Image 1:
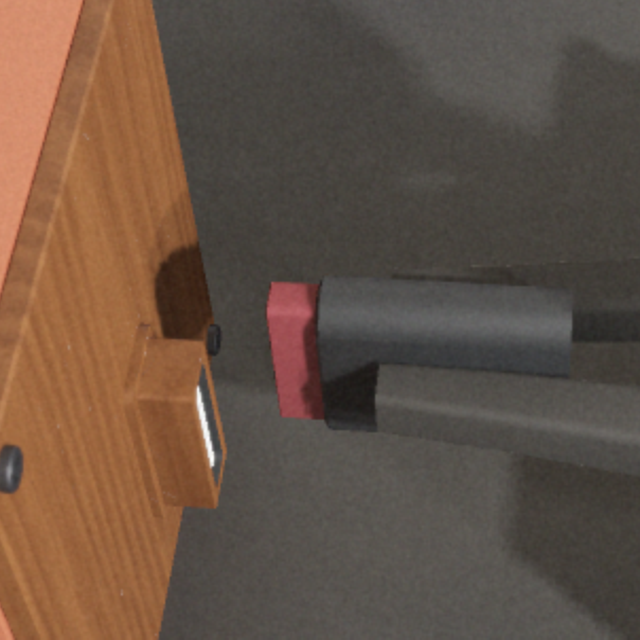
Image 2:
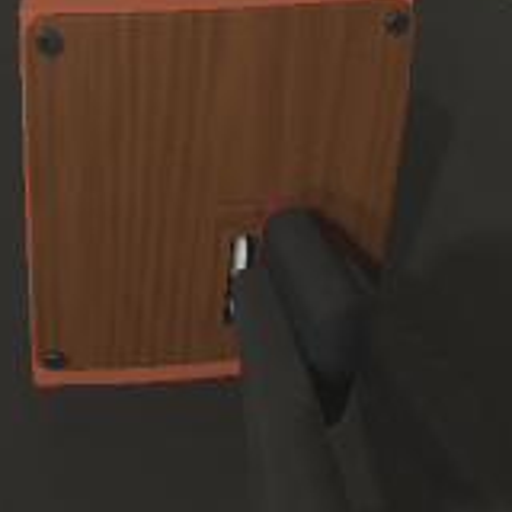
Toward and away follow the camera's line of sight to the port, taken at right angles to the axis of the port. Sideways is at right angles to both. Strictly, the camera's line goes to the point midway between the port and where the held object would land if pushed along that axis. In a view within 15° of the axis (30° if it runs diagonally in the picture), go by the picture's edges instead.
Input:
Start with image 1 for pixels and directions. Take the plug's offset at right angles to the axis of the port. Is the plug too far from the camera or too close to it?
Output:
Too close to the camera, by 13.7 mm.

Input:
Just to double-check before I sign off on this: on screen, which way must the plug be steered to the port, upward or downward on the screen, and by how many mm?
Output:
Downward, 12.3 mm
